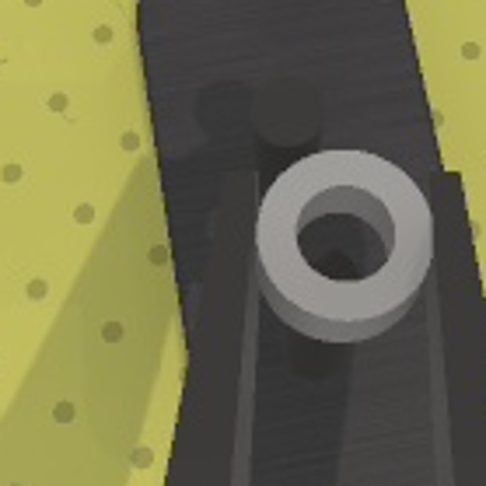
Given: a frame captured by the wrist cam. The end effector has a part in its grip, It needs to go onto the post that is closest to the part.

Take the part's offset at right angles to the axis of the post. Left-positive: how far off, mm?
-1.7 mm
